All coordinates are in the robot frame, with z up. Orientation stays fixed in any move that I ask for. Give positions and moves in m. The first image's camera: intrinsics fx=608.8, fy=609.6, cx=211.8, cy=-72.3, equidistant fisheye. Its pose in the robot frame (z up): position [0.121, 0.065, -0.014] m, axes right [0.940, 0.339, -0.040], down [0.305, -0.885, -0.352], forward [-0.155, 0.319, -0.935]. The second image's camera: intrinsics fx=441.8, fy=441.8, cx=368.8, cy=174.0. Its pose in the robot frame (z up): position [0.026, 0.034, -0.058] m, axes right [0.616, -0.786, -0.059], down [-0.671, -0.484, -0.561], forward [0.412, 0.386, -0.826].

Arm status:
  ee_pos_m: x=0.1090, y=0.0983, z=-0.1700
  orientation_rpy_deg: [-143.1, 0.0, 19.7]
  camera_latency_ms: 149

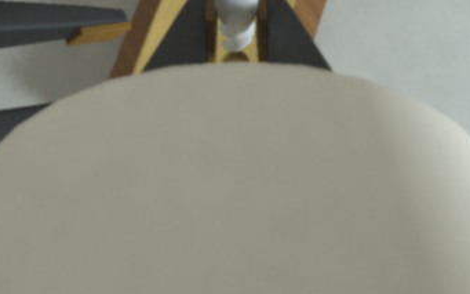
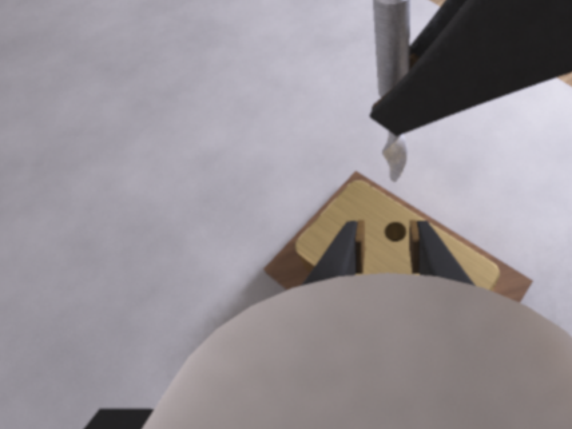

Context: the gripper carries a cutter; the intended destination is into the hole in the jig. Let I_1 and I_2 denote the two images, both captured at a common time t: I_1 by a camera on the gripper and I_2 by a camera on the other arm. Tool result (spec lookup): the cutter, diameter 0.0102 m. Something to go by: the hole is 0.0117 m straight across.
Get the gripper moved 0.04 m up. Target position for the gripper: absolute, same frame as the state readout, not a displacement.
x=0.1090, y=0.0983, z=-0.1300

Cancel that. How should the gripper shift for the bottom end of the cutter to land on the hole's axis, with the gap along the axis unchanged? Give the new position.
x=0.1084, y=0.0983, z=-0.1700
